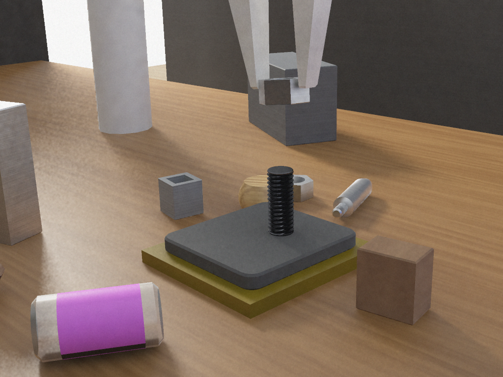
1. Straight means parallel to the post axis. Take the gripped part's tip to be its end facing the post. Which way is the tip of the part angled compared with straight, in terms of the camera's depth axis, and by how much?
Toward the camera, 7.4°
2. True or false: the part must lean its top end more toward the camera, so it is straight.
True
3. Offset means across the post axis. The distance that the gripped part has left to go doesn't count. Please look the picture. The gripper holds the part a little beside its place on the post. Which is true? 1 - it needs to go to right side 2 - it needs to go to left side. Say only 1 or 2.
2
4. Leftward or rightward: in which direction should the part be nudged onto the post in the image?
Leftward
